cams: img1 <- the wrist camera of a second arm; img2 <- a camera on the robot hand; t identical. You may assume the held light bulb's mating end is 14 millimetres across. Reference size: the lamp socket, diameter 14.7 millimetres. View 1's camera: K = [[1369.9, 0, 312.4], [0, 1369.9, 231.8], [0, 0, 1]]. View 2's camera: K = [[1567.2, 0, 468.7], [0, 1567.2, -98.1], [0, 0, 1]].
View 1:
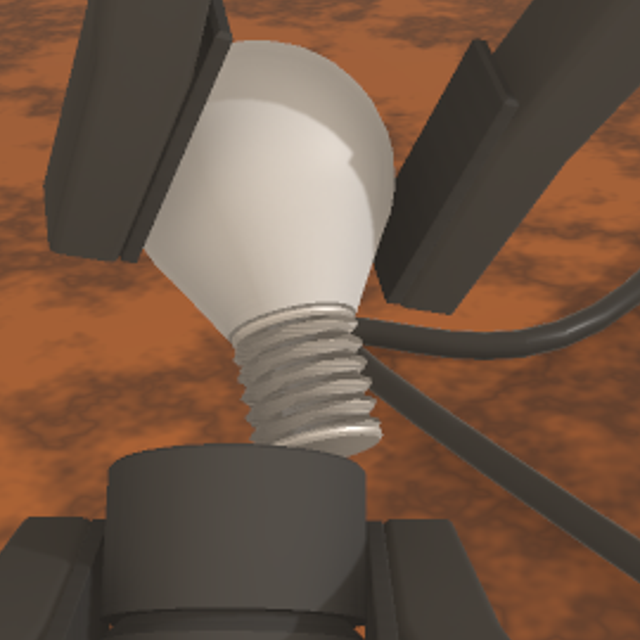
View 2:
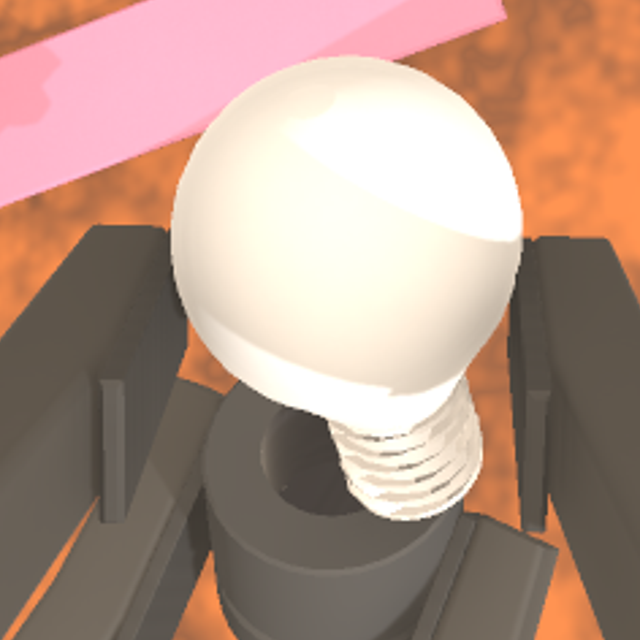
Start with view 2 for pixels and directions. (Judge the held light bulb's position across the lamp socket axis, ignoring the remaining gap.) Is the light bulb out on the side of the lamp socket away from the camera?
No

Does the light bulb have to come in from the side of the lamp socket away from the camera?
No

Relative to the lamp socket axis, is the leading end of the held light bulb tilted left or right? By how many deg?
right, 11°

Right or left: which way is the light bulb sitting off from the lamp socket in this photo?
right

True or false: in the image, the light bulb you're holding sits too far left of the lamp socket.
False

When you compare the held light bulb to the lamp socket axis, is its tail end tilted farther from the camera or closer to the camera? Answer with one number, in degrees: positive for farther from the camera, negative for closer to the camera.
5

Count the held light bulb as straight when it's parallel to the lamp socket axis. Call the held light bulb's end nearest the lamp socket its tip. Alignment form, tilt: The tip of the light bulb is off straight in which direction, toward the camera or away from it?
The tip is off straight by 5° toward the camera.
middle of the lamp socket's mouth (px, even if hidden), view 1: [237, 470]
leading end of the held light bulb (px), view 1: [320, 452]
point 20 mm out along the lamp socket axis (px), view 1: [242, 285]
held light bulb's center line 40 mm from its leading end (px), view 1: [244, 111]
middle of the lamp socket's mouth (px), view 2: [334, 448]
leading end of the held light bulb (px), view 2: [415, 461]
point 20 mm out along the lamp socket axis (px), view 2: [331, 324]
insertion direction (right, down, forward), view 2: [-0.03, 0.79, 0.62]
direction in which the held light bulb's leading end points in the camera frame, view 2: [0.17, 0.82, 0.54]
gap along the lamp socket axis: 2.1 mm
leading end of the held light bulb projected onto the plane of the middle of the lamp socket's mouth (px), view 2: [415, 473]
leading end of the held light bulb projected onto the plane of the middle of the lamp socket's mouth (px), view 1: [320, 473]
